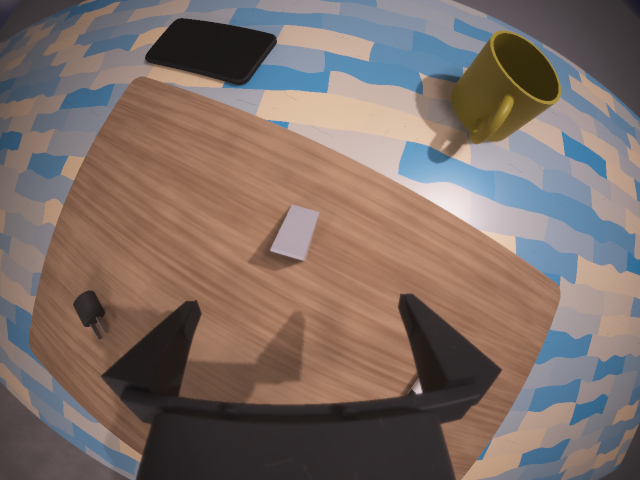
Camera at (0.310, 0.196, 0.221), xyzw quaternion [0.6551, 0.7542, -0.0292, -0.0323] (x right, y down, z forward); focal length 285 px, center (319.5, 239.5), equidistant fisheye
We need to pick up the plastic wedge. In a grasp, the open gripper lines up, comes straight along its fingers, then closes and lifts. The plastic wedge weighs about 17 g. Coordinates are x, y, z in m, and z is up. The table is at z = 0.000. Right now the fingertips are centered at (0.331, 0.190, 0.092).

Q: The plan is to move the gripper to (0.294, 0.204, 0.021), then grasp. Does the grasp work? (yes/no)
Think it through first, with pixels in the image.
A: Open fingertips: (264, 245) and (396, 239)
Their height above the table: 0.021 m
Way in: clear.
The fingers overlap it by 0.021 m from their tips.
Width at the pads: 0.023 m
Once gripped, the pads press on it head-on.
Weight: about 17 g
Center of mass: (295, 238)
The pads can hold that.
Answer: yes
